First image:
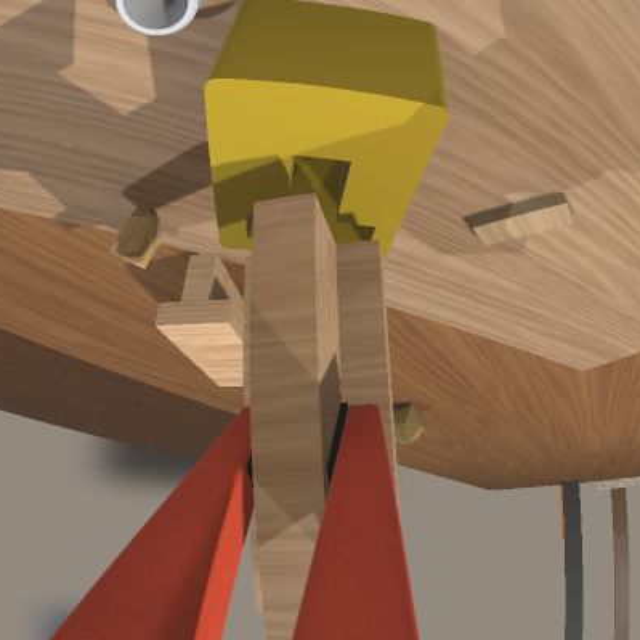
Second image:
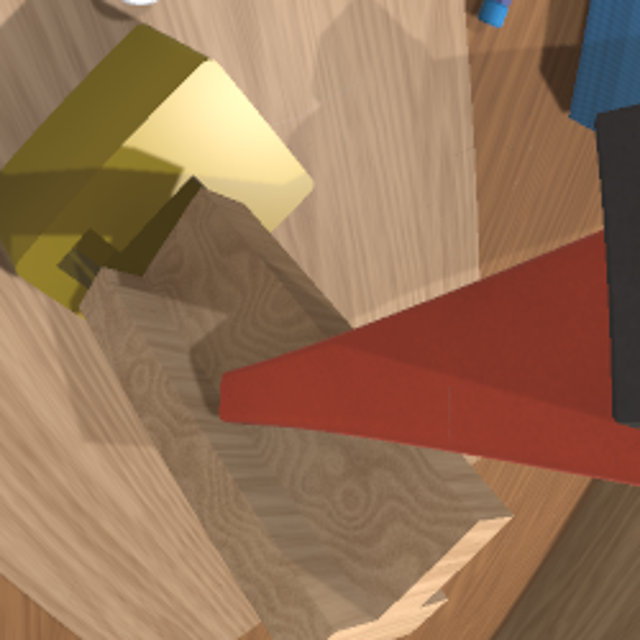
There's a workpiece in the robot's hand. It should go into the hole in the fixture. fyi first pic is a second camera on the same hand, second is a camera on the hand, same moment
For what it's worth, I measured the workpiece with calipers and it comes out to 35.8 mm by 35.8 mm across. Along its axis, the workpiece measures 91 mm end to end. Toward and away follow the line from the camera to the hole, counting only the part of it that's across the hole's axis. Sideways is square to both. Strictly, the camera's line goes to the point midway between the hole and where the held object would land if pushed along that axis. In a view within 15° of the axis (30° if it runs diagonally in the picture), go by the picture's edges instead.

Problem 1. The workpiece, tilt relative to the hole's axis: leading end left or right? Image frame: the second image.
Right

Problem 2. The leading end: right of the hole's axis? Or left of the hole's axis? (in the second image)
Right

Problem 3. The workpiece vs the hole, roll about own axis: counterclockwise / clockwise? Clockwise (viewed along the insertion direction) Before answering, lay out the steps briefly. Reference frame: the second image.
Across its leading end, its midline runs from [140, 319] to [223, 195]
Matched to the hole, that would run from [124, 312] to [238, 205]
So it's rolled about 18° counterclockwise
Final answer: Counterclockwise

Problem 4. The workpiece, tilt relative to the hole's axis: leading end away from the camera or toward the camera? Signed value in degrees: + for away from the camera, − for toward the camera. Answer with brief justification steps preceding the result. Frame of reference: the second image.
If it were straight, the workpiece would be seen about 40° from end-on
It's seen about 46° from end-on
Its tail end leans 46 - 40 = 6° away from the camera, so its leading end points toward the camera
Final answer: -6

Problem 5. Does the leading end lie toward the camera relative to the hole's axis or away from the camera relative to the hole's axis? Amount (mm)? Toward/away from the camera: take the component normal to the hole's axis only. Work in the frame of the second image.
Toward, 1.9 mm

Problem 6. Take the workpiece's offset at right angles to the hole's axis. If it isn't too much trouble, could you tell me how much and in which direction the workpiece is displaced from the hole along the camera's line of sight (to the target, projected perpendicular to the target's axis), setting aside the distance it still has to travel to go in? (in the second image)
1.9 mm toward the camera
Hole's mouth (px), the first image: [313, 204]
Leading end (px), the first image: [303, 235]
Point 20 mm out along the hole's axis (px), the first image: [307, 268]
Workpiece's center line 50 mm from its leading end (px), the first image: [308, 440]
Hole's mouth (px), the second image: [157, 246]
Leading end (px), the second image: [180, 259]
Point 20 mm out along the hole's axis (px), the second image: [195, 287]
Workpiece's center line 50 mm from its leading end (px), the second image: [294, 416]
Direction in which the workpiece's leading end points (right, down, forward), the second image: [-0.54, -0.67, 0.51]
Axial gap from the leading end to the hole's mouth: 11.6 mm
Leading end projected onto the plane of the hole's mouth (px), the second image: [158, 236]
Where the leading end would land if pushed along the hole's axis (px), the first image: [307, 199]
